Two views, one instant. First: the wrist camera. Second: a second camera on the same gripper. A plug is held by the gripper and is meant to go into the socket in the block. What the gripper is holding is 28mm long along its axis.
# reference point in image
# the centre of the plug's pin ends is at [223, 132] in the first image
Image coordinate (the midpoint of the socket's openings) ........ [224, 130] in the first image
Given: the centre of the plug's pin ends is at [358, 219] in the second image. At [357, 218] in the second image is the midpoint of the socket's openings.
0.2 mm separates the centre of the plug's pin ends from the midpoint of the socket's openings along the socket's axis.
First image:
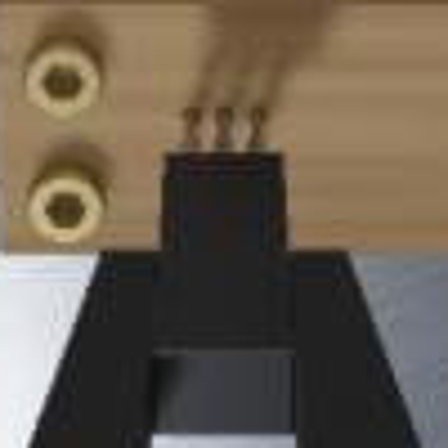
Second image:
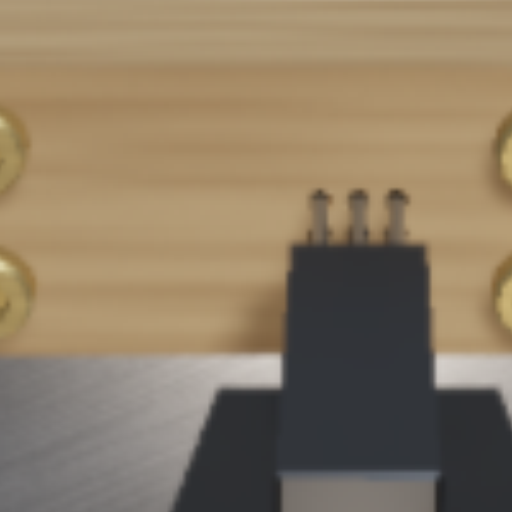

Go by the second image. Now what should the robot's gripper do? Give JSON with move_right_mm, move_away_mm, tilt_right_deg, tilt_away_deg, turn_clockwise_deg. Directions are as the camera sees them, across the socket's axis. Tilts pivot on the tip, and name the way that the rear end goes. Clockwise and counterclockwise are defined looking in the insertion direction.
{"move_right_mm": -0.1, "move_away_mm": 0.0, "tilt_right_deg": 0, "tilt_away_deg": 0, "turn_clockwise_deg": 0}
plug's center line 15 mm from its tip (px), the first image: [223, 257]
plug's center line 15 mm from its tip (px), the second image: [358, 364]
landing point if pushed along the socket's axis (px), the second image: [358, 218]
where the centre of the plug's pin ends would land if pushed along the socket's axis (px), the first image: [223, 130]
